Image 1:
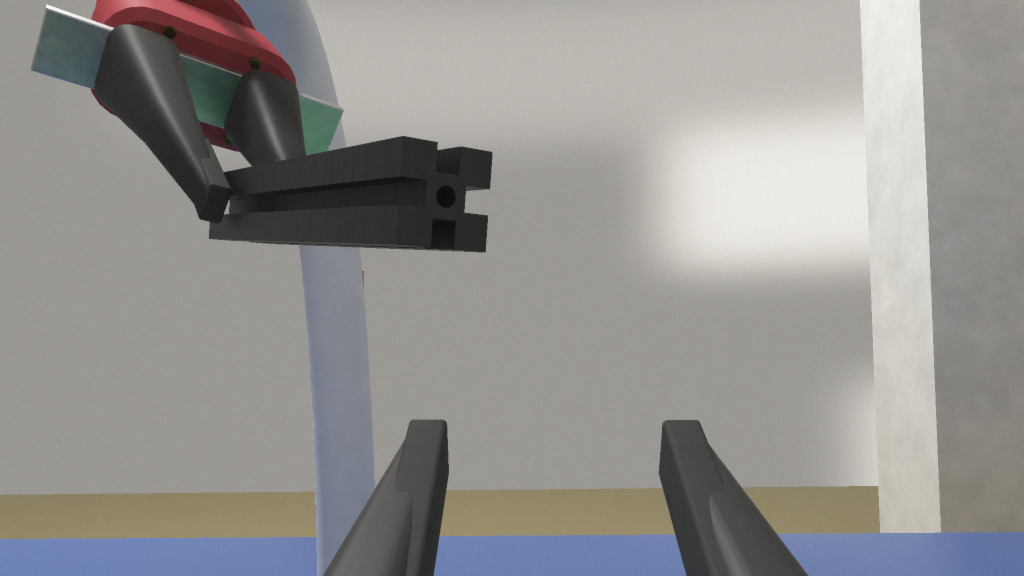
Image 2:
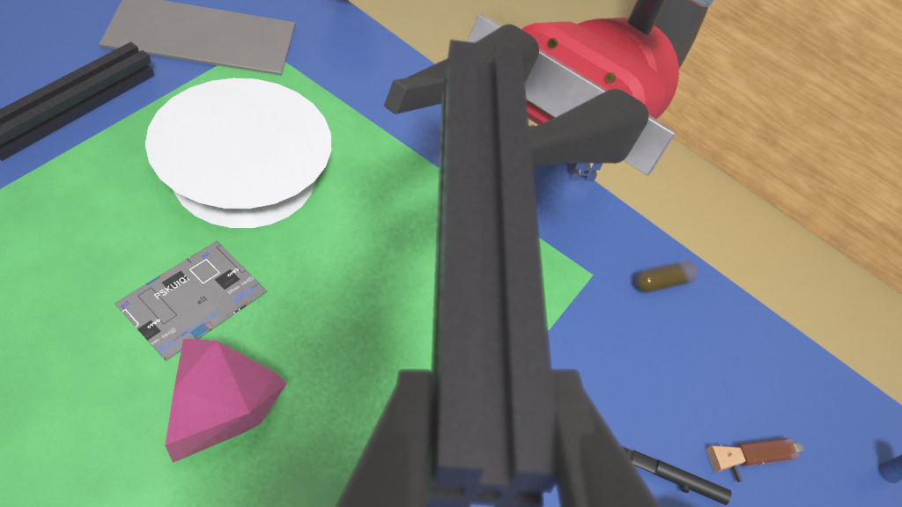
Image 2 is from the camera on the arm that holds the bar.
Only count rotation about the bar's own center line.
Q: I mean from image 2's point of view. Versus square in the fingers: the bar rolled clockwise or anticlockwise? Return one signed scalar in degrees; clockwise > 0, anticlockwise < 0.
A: 8

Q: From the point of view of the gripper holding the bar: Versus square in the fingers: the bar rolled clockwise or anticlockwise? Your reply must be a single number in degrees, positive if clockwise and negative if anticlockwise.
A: 8

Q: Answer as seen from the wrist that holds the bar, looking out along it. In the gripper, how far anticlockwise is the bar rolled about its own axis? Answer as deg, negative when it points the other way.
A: -8

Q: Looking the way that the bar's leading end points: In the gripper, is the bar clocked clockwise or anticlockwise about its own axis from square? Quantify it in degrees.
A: 8 degrees clockwise
